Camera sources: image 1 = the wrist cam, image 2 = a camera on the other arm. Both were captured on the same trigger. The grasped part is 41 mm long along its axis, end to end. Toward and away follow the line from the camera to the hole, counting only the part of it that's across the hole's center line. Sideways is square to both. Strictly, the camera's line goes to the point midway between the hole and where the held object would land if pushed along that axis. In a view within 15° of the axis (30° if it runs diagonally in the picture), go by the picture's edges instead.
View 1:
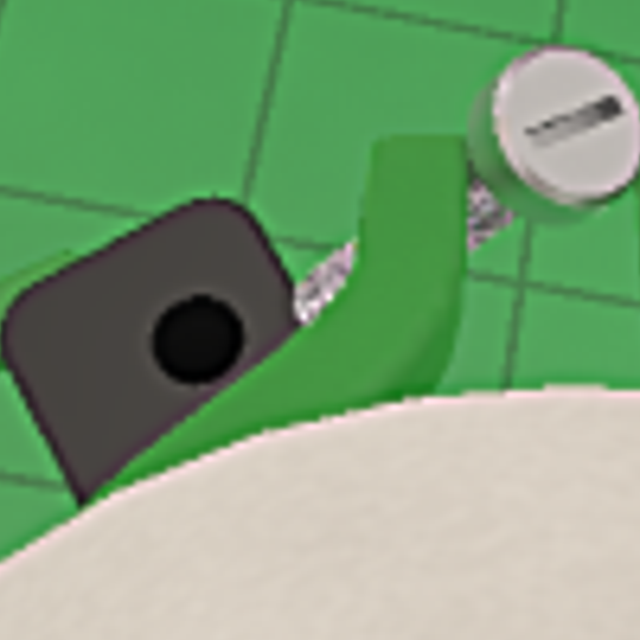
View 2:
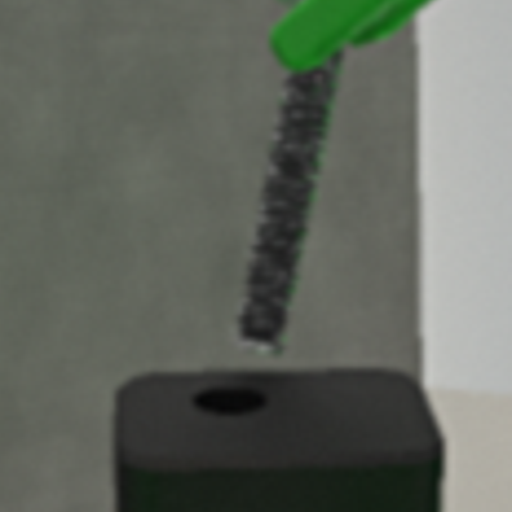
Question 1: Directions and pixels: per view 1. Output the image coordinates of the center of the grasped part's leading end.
[327, 306]
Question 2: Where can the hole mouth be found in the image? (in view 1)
[198, 340]
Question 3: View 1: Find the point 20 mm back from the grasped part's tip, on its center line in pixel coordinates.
[436, 226]
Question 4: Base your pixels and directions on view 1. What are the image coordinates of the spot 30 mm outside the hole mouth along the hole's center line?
[141, 206]
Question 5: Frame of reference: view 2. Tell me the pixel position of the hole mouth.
[229, 400]
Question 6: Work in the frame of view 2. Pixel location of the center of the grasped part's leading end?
[256, 350]
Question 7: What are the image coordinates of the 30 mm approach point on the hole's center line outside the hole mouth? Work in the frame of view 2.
[227, 94]
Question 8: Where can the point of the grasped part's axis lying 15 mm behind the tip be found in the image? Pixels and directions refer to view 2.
[285, 209]
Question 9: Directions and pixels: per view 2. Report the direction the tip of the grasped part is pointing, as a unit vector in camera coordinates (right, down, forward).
[-0.20, 0.98, 0.01]
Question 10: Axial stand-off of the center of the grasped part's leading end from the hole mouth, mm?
1.4 mm
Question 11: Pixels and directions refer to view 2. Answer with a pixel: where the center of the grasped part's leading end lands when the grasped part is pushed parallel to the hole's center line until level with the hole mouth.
[256, 363]
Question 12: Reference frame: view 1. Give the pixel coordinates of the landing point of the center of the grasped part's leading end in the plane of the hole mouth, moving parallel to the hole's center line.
[329, 312]
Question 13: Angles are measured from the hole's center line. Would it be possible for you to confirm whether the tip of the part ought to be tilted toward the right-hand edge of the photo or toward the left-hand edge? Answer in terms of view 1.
It ought to be tilted toward the right-hand edge.
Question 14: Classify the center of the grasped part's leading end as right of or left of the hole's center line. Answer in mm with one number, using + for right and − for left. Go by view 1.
+10.4
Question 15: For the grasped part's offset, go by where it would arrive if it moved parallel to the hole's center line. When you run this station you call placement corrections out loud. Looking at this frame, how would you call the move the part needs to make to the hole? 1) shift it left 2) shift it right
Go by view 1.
1
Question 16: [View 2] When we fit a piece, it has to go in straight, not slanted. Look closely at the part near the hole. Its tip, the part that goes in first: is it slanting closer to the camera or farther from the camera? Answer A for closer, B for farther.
A
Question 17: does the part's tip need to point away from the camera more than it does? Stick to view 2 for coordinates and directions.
yes
